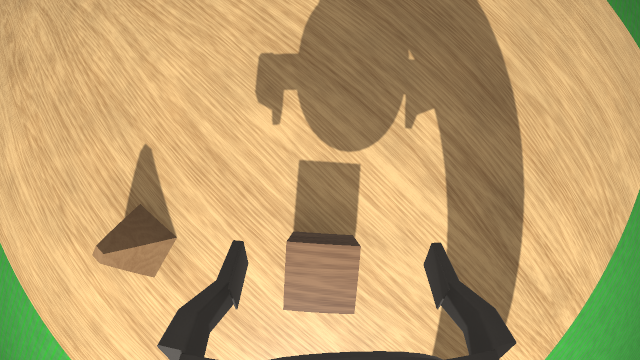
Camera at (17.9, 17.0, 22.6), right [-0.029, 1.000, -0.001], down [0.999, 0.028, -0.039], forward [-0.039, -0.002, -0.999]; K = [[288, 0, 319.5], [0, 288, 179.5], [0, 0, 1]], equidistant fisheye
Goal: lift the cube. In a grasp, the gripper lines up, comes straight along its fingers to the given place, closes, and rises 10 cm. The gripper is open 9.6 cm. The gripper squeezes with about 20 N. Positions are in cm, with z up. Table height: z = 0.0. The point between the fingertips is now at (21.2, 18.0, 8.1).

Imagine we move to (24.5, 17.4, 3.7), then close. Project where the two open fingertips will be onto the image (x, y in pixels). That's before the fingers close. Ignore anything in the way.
(253, 285) and (392, 287)

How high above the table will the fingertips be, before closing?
3.7 cm

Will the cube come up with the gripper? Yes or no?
Yes
